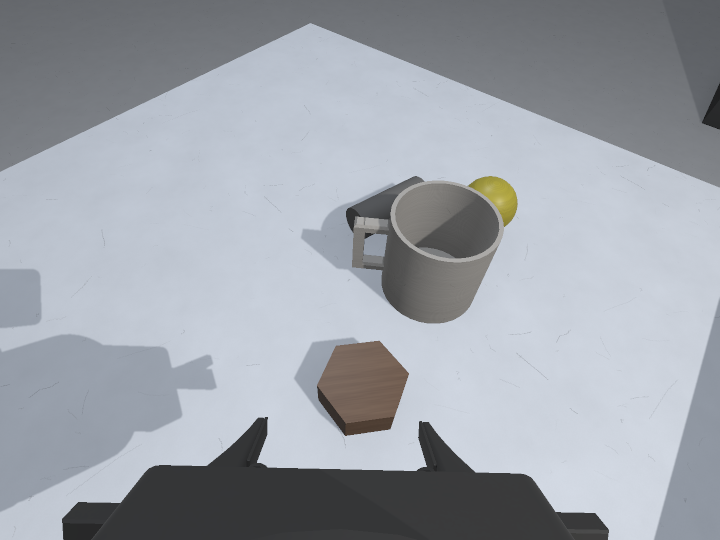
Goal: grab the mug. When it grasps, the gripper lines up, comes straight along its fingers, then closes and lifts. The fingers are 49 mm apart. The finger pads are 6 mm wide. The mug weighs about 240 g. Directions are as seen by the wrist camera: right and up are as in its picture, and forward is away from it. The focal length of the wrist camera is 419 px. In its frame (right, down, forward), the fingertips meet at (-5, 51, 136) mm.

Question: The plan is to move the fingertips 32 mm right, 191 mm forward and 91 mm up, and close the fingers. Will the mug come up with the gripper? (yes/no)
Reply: yes

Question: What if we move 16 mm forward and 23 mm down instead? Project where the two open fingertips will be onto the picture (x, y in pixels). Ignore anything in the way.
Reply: (277, 471) and (412, 475)

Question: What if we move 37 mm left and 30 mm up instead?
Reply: (152, 331) and (304, 336)

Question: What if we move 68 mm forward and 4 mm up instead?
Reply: (298, 366) and (399, 369)

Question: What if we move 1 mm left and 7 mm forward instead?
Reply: (270, 417) and (413, 421)

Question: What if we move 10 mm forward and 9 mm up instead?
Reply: (273, 389) and (414, 393)

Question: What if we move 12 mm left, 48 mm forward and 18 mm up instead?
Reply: (263, 343) and (375, 346)
